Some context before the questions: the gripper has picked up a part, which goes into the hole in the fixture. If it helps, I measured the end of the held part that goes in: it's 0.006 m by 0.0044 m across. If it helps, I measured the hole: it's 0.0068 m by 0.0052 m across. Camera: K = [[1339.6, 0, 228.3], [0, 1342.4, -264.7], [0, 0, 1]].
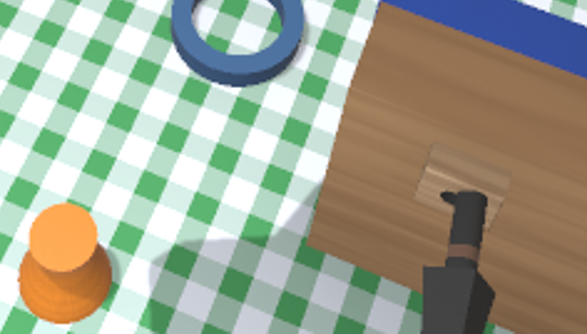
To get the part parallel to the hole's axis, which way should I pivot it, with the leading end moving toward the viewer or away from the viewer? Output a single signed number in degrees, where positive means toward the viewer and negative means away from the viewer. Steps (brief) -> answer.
If it were straight, the part would be seen about 63° from end-on
It's seen about 66° from end-on
Its tail end leans 66 - 63 = 3° away from the viewer, so its leading end points toward the viewer
Answer: -3
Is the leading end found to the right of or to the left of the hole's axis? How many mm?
2.3 mm right
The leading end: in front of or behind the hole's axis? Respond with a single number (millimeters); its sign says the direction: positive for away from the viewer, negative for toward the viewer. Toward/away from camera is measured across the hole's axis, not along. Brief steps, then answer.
Leading end at (472, 195), hole at (457, 200)
Gap along the axis ≈ 1.2 mm
Pushed straight in, it lands at (473, 189)
Its miss has a component of 15.9 px toward the viewer
Scale that way ≈ 2.52 px/mm
Offset = 15.9 / 2.52 = 6.3 mm
Answer: -6.3
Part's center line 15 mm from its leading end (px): (460, 274)
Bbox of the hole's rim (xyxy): [440, 191, 474, 210]
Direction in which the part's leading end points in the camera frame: [0.26, -0.72, 0.64]
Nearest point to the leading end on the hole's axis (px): (455, 206)
